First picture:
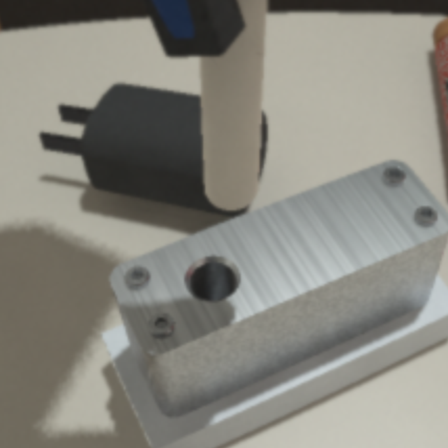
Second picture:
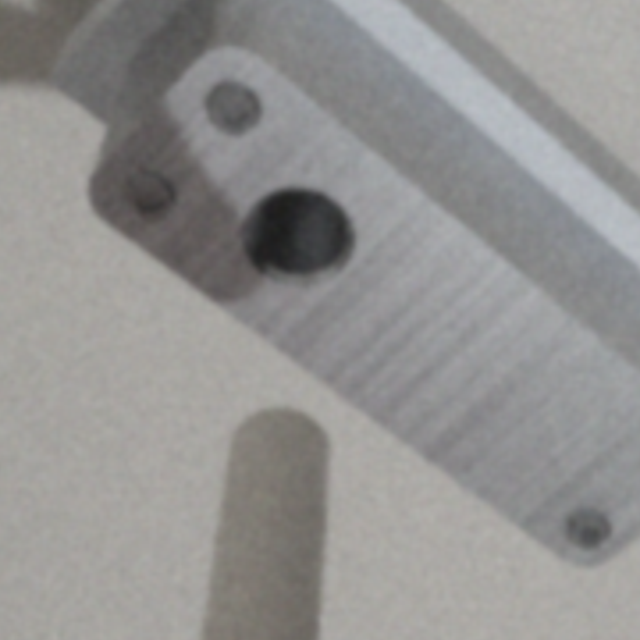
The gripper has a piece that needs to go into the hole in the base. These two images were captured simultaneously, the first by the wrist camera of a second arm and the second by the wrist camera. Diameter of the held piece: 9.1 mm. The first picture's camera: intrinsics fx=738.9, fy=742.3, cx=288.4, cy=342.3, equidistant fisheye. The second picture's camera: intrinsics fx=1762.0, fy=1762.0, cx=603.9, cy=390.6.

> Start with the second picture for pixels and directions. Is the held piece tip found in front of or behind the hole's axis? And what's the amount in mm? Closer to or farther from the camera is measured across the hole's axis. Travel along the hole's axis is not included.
Behind, 5.5 mm

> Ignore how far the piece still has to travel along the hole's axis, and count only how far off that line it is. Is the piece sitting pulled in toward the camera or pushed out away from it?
Pushed out away from the camera, 5.5 mm.
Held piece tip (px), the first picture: (231, 191)
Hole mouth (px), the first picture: (212, 278)
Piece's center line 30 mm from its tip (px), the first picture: (232, 52)
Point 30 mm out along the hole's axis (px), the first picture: (201, 176)
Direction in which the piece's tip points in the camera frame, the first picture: [-0.06, 0.49, 0.87]
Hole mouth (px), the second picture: (298, 238)
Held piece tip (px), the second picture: (281, 443)
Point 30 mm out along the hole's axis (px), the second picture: (279, 401)
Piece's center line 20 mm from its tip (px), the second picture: (265, 594)
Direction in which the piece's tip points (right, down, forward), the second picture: [-0.08, -0.58, 0.81]
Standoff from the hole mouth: 28.4 mm
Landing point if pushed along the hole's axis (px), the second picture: (298, 285)
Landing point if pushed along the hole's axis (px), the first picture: (237, 287)

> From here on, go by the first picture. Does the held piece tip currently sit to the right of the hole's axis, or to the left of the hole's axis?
Right

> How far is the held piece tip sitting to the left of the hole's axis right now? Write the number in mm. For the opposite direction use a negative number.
-4.9
